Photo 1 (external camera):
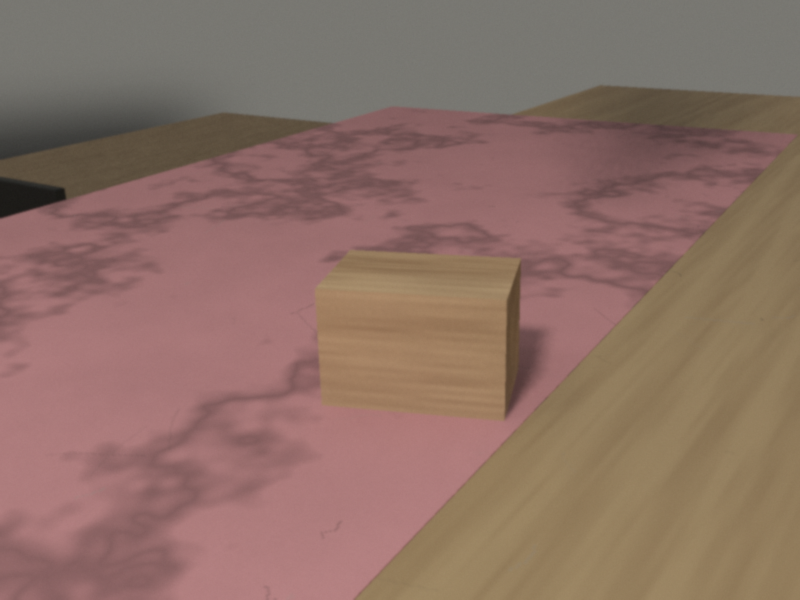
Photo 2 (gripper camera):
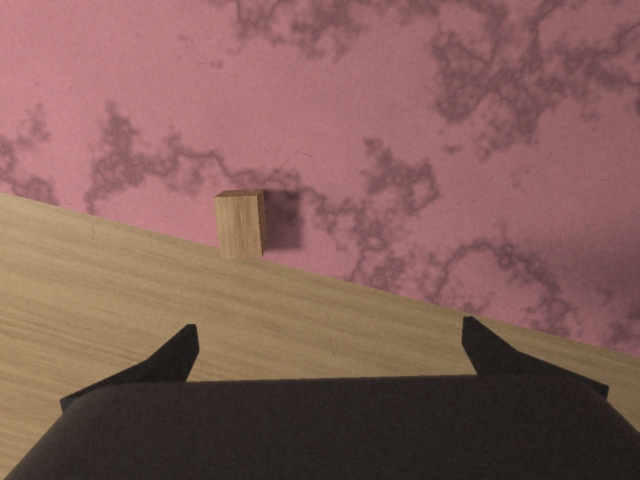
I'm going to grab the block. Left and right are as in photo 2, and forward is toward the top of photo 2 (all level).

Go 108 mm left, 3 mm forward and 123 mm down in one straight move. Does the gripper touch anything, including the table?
No
